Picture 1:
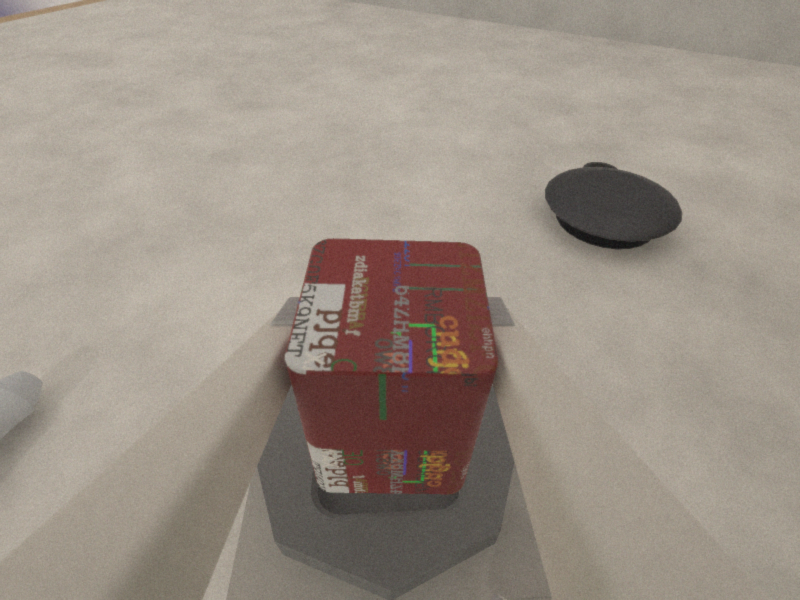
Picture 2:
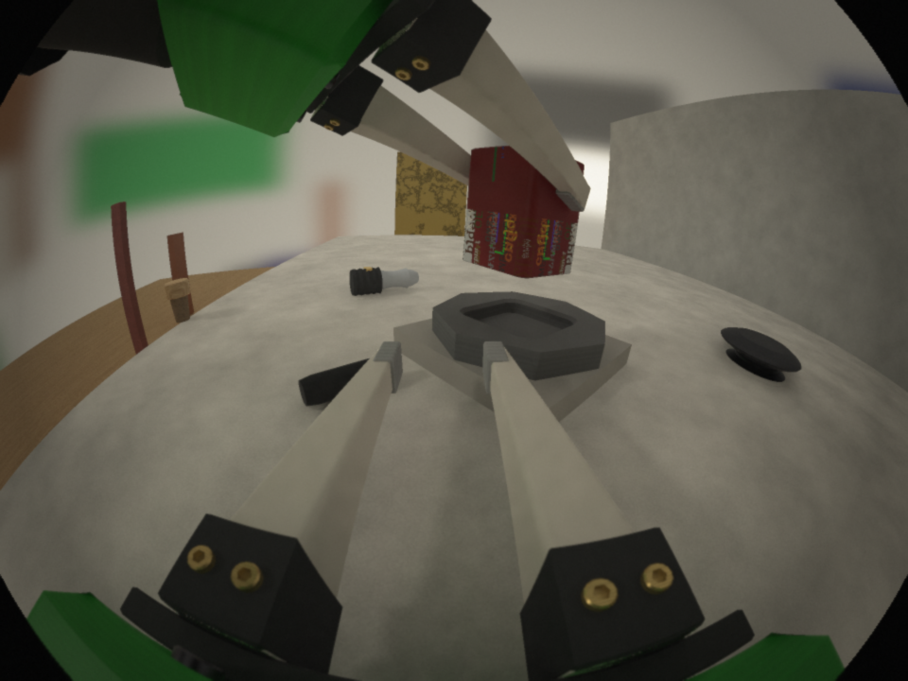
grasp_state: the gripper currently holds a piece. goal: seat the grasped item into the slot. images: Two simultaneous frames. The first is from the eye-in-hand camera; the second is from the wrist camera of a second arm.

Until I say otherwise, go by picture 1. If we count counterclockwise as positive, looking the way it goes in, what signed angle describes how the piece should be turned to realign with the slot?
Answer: 2.9°

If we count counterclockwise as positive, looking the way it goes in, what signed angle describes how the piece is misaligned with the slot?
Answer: -2.9°

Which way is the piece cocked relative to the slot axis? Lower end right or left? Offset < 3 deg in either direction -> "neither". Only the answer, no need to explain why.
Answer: neither

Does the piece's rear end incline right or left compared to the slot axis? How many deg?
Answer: Right, 2.0 deg

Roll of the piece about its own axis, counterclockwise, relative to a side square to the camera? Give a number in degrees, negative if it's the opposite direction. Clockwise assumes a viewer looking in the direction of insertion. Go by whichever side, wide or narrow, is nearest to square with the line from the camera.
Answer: -0.9

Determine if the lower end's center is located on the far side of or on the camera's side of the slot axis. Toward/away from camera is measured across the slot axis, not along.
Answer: Camera's side

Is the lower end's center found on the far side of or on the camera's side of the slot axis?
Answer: Camera's side

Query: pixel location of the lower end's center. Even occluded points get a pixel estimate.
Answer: [392, 425]

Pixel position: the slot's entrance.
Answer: [388, 440]

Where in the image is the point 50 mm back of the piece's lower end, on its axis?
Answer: [394, 311]

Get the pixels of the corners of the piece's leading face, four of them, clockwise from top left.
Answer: [334, 370], [453, 372], [463, 493], [316, 491]

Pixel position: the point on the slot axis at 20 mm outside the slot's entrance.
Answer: [386, 410]

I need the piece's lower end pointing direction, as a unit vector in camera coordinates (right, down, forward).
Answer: [-0.04, 0.71, 0.70]

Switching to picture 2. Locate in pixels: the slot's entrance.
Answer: [520, 315]

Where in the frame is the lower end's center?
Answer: [517, 265]

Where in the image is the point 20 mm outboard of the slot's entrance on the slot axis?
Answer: [524, 278]

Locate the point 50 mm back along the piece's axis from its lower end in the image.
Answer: [528, 164]

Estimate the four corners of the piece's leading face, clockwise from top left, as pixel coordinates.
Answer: [460, 259], [513, 256], [572, 273], [522, 279]

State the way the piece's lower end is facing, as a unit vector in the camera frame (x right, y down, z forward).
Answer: [-0.07, 0.90, 0.42]

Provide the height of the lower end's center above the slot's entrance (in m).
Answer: 0.0278 m

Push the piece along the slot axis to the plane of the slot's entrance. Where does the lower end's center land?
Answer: [511, 319]

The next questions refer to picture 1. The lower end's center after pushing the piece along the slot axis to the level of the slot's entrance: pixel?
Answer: [394, 466]

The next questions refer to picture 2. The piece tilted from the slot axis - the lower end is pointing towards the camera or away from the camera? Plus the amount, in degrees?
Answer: Away, 1.3 deg

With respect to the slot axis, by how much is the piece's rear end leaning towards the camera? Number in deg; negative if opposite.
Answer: +1.3

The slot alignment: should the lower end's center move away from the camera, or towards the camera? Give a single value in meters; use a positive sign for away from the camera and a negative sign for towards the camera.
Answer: +0.0092

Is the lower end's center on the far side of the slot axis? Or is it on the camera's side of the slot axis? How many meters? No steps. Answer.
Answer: Camera's side, 0.0092 m
